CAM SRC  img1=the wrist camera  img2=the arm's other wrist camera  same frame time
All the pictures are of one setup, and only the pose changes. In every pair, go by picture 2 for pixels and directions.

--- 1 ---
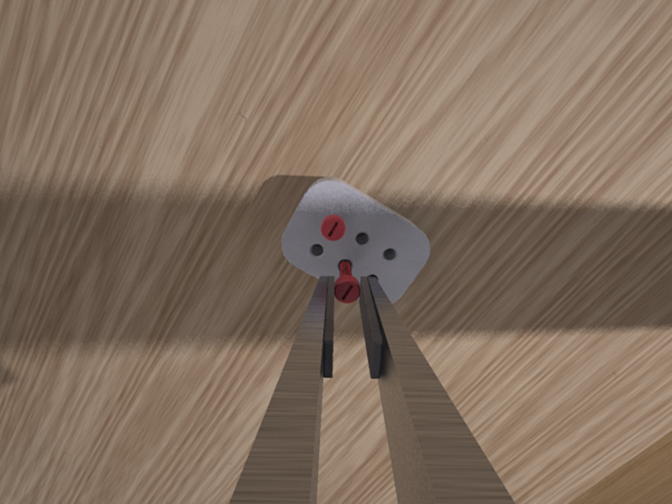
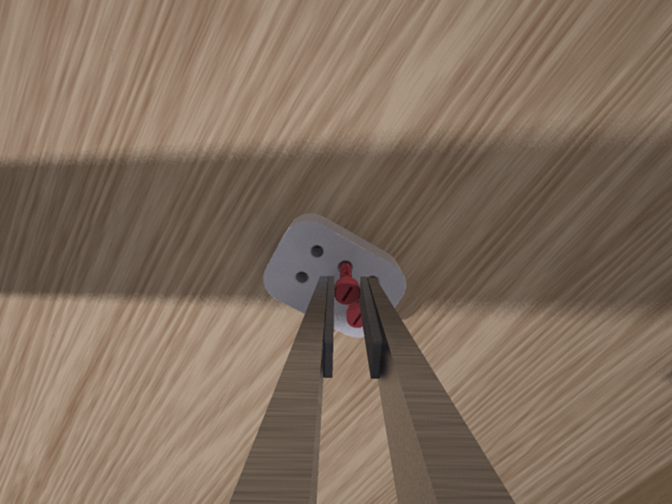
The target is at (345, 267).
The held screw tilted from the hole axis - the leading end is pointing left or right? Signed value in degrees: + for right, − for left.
0
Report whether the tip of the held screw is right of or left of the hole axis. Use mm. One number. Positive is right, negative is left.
0.0
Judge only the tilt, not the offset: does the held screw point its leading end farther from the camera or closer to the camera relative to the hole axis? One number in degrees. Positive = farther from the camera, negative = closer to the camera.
0
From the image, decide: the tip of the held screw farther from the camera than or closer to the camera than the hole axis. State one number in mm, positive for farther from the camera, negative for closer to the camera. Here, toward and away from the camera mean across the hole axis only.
0.0
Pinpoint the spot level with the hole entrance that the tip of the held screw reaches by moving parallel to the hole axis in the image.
(345, 267)
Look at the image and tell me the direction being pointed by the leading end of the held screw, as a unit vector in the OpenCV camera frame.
[0.00, -0.32, 0.95]

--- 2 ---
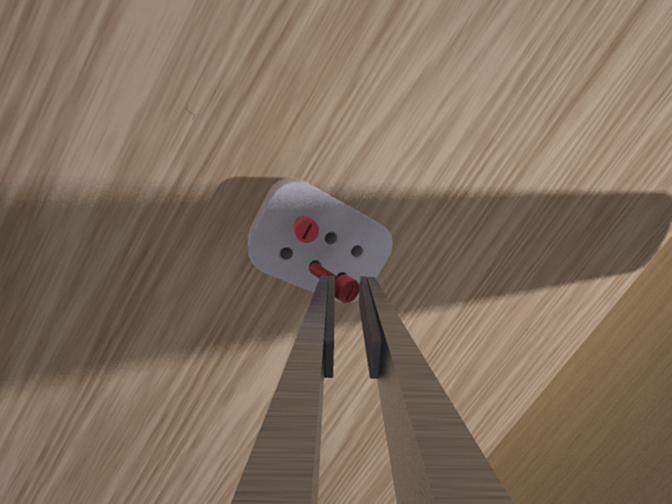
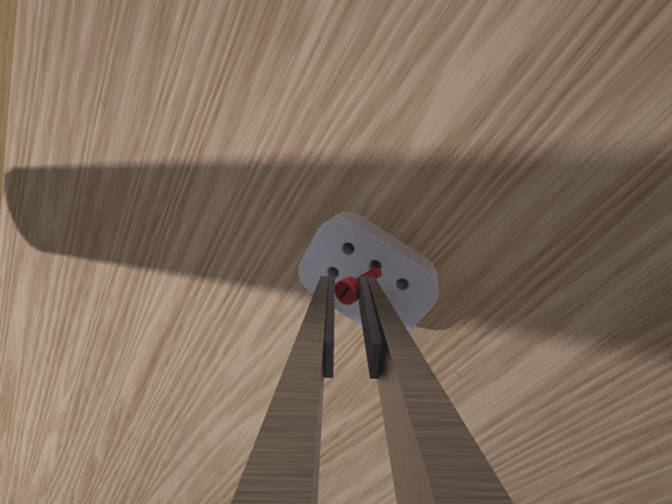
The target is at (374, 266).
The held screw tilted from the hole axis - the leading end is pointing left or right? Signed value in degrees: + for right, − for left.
+18
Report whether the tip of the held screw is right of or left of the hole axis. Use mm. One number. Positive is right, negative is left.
+1.8
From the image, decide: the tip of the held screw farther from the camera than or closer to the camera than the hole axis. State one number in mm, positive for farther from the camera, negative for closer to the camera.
+0.4
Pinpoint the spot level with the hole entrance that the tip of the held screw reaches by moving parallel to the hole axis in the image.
(378, 269)
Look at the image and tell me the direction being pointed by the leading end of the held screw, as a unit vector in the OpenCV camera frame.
[0.57, -0.24, 0.78]

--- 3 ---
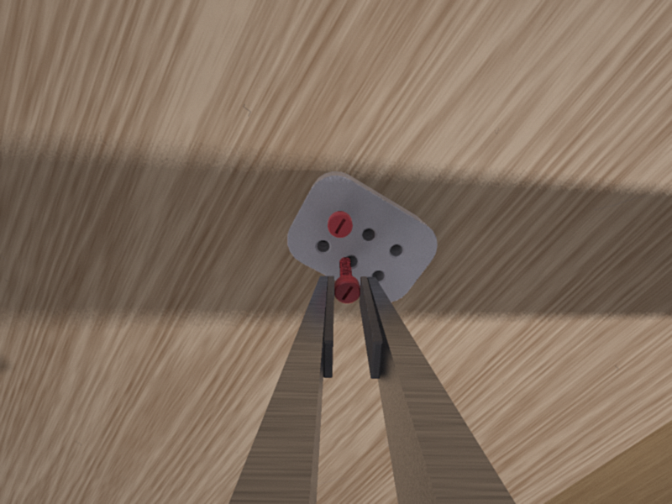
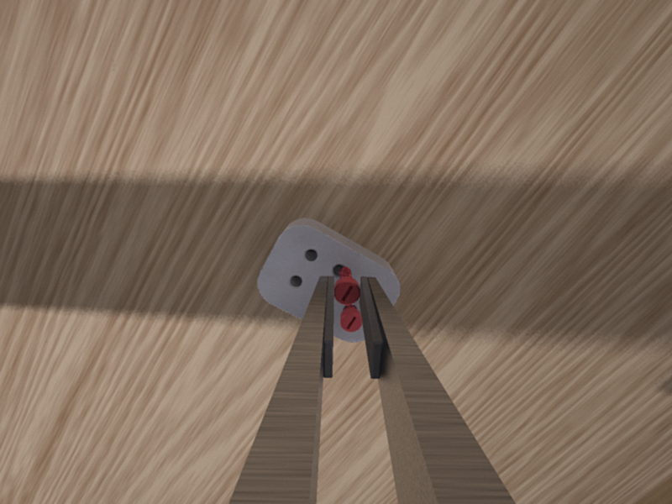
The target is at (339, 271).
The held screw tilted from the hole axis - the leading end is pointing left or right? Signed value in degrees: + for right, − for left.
0
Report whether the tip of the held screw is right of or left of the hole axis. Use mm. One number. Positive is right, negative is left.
+2.8
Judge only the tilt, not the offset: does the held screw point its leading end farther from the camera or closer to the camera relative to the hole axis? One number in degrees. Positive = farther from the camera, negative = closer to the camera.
+3
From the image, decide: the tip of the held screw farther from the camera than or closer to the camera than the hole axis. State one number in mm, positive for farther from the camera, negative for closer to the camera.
+0.4
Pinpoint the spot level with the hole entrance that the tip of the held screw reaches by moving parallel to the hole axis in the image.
(345, 271)
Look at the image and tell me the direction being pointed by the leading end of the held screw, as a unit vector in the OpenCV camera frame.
[0.01, -0.24, 0.97]

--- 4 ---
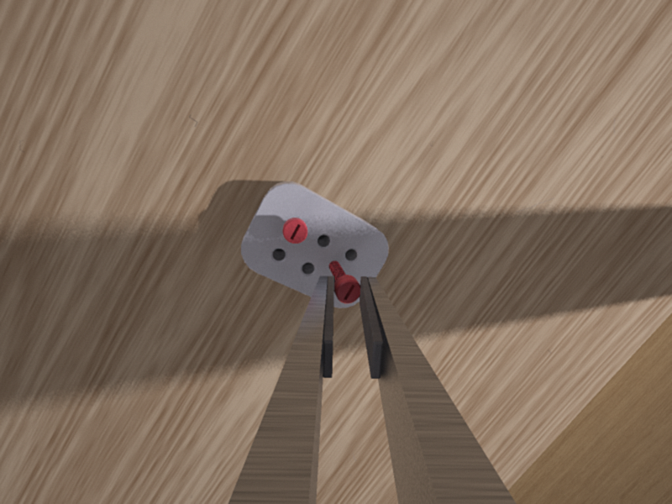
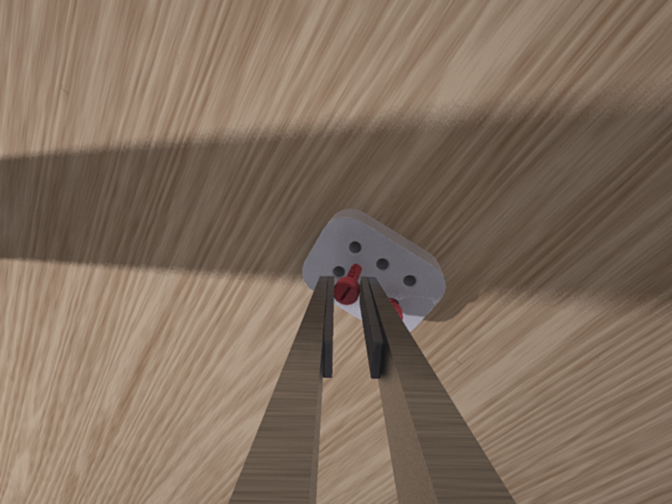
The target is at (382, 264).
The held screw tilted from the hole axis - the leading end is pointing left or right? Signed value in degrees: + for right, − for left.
+3
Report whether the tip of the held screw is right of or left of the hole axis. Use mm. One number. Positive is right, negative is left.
-10.9
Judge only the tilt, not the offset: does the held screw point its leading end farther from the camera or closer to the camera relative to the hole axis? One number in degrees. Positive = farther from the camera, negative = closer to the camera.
+3
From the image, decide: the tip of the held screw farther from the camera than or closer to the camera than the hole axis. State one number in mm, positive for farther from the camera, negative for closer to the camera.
+2.8
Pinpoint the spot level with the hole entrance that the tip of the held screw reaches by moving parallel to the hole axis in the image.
(356, 266)
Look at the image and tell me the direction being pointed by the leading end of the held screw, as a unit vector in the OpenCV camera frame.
[0.22, -0.30, 0.93]

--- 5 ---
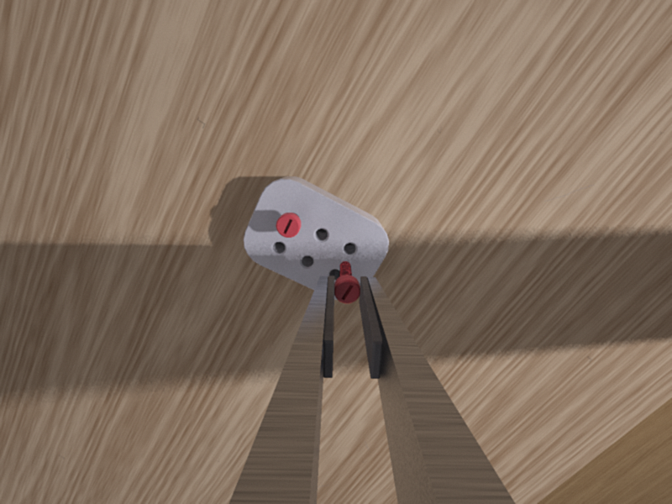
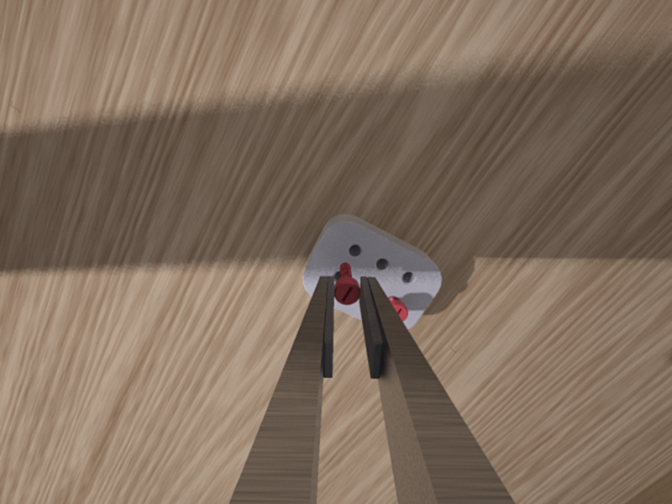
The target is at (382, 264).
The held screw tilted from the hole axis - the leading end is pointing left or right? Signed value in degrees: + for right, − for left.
0
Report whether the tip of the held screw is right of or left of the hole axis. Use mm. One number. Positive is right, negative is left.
-16.4
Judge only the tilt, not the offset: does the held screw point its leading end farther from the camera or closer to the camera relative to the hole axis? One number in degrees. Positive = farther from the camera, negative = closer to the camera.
0
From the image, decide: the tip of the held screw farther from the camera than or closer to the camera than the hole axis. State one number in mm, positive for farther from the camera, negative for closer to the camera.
-4.7
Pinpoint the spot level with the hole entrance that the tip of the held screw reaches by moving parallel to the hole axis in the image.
(344, 264)
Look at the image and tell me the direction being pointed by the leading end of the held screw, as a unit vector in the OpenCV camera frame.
[0.00, -0.32, 0.95]
